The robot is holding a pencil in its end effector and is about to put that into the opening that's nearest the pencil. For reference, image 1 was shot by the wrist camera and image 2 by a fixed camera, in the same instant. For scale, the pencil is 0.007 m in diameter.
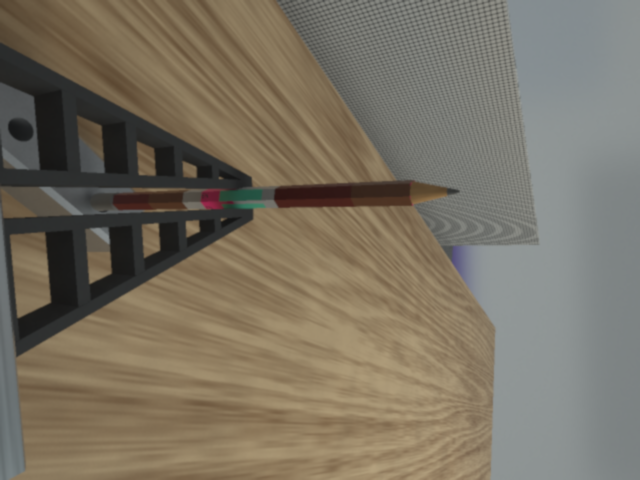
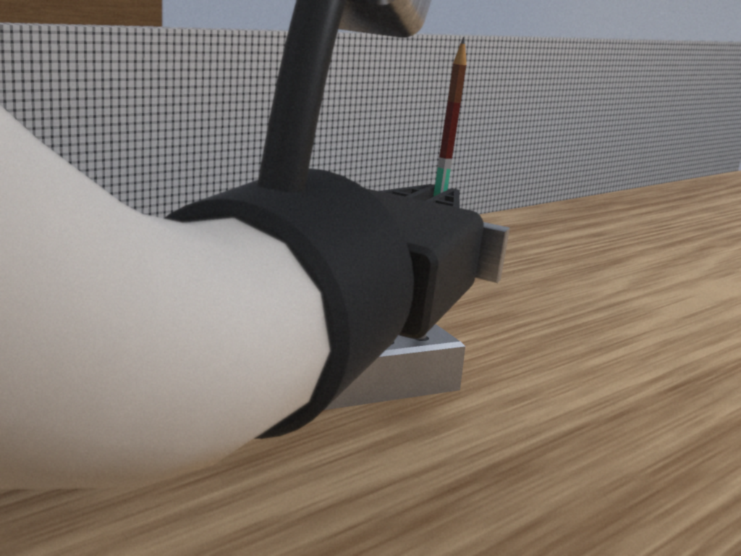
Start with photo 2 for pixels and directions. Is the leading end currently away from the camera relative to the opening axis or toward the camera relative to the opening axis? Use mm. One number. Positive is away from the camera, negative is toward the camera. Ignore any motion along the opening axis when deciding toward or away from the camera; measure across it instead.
-3.2
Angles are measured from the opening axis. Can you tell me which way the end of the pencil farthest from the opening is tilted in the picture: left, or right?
Right
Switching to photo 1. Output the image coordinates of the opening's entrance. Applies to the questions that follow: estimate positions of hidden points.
(102, 202)
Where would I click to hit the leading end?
(96, 202)
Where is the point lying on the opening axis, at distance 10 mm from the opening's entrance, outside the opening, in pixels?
(118, 200)
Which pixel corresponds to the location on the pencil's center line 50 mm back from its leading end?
(186, 199)
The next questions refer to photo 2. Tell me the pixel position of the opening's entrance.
(420, 337)
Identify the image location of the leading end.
(418, 337)
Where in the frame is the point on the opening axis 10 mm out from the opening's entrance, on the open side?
(422, 318)
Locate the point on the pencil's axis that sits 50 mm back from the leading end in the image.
(433, 240)
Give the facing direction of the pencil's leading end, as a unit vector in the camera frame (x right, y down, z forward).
[-0.12, 0.94, 0.32]
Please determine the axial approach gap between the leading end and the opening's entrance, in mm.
1.3 mm
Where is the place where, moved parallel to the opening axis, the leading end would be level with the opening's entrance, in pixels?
(418, 340)
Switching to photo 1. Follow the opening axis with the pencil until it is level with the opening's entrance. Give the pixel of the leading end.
(94, 202)
